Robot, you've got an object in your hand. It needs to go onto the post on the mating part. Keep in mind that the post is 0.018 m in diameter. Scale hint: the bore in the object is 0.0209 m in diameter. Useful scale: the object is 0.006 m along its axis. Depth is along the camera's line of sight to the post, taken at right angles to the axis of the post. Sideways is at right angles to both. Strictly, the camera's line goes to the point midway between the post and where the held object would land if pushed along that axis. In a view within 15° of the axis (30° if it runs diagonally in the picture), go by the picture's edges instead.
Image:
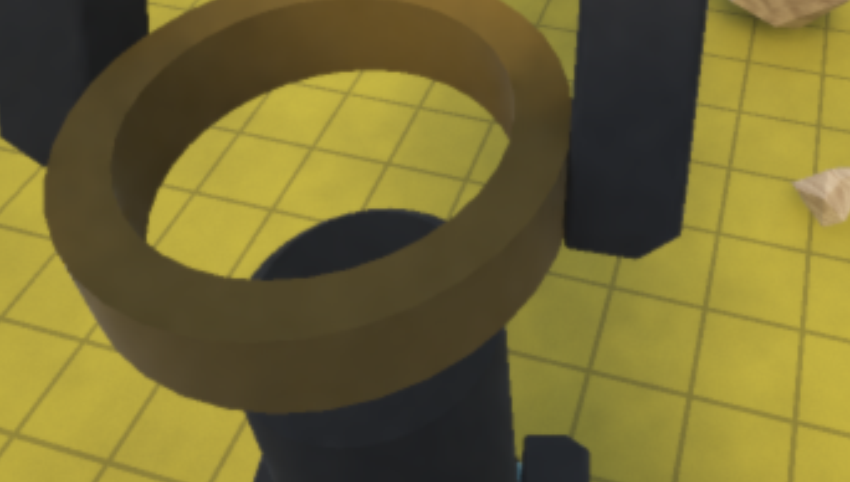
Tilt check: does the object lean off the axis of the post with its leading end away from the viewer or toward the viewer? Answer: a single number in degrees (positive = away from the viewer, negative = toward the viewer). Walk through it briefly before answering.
If it were straight, the object would be seen about 43° from end-on
It's seen about 43° from end-on
Its back end leans 43 - 43 = 0°
Answer: 0

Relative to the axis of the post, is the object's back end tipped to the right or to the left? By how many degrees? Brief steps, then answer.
Leading end at [338, 191]
10 mm back along its center line: [305, 61]
If it were straight, that would be at [307, 59]
The difference has a component of 2.3 px to the left
At about 20.45 px/mm, that's 2.3 / 20.45 = 0.1 mm
Its back end leans asin(0.1 / 10) = 1° that way, so its leading end points to the right
Answer: 1 deg left
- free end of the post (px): [363, 295]
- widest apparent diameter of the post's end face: 227 px
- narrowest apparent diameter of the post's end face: 177 px
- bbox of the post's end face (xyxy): [251, 211, 471, 397]
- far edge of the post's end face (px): [344, 216]
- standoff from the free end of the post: 10.1 mm
